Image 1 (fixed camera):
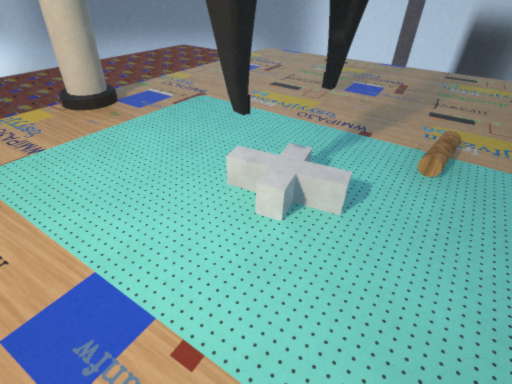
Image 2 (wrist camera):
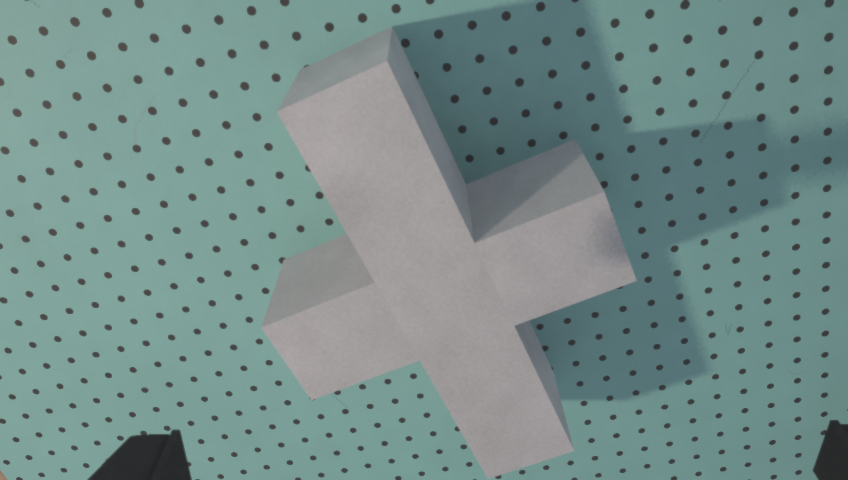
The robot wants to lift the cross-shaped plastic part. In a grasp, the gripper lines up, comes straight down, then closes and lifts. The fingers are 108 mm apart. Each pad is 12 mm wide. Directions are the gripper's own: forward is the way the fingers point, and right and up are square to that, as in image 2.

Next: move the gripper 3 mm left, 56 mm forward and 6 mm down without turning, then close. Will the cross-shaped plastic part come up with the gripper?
No.
